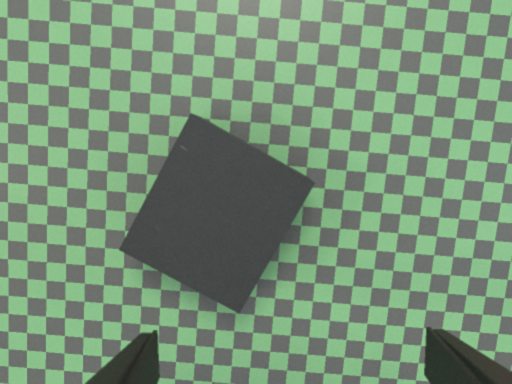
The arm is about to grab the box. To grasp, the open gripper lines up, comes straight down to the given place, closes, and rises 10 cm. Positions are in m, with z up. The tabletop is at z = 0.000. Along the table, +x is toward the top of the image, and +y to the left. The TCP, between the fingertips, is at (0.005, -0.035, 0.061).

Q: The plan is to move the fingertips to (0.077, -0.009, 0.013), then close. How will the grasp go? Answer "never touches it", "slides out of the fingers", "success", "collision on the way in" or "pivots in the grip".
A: slides out of the fingers

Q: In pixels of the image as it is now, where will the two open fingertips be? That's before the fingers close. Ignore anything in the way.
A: (118, 125) and (322, 123)

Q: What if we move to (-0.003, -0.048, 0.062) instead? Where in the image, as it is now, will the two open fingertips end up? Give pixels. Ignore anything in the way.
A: (197, 378) and (462, 375)
